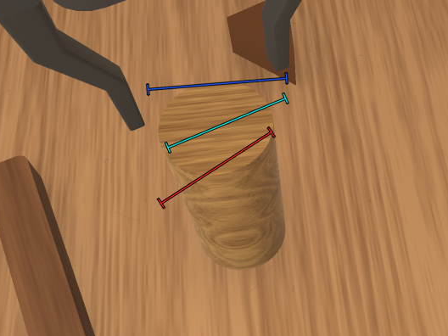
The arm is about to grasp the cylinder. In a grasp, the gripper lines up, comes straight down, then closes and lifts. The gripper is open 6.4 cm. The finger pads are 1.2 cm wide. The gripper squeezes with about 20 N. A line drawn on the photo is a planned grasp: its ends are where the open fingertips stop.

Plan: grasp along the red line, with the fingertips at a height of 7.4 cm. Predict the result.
It's held firmly, and lifts cleanly.
